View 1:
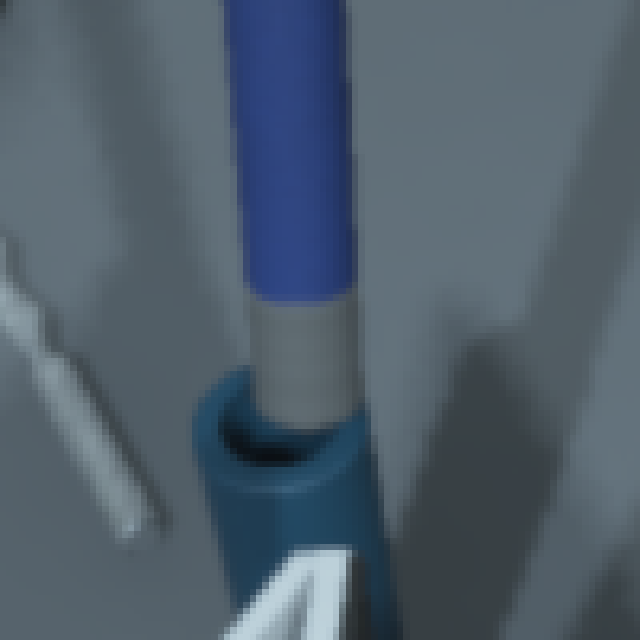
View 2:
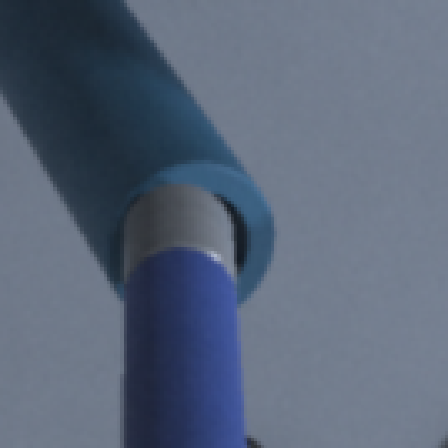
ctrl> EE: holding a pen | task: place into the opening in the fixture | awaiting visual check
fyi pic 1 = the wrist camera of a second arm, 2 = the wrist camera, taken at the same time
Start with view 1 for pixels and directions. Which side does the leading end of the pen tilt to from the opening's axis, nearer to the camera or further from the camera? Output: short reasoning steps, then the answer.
If it were straight, the pen would be seen about 41° from end-on
It's seen about 55° from end-on
Its tail end leans 55 - 41 = 14° further from the camera, so its leading end points nearer to the camera
=> Nearer
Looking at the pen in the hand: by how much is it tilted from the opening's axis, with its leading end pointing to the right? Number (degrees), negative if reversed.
-6
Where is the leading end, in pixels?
(309,404)
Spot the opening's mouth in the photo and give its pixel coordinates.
(279,421)
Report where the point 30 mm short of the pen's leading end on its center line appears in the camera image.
(292,125)
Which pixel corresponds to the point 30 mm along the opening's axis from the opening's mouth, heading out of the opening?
(233,194)
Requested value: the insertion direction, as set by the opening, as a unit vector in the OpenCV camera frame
[0.01, 0.63, 0.77]
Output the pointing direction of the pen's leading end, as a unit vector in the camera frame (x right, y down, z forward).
[-0.04, 0.80, 0.59]
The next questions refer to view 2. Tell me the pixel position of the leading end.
(177,230)
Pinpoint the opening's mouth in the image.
(191,248)
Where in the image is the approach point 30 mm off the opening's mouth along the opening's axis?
(281,388)
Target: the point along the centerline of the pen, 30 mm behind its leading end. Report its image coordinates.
(182,381)
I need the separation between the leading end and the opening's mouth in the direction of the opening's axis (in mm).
1.2 mm
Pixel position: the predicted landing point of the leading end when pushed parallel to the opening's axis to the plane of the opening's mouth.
(174,225)
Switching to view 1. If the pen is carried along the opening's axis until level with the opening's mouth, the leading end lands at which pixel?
(311,412)
